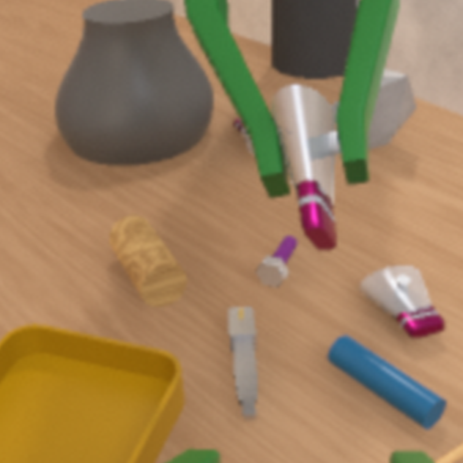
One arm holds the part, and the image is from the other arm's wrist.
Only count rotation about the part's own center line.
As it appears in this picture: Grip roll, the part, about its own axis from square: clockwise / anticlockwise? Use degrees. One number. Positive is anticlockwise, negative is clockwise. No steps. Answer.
+8

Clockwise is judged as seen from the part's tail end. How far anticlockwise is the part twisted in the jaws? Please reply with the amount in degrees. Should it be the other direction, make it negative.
-8

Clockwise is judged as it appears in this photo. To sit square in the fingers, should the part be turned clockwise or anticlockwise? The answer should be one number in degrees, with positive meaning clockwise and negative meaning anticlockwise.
+8

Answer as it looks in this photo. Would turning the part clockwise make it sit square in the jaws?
Yes
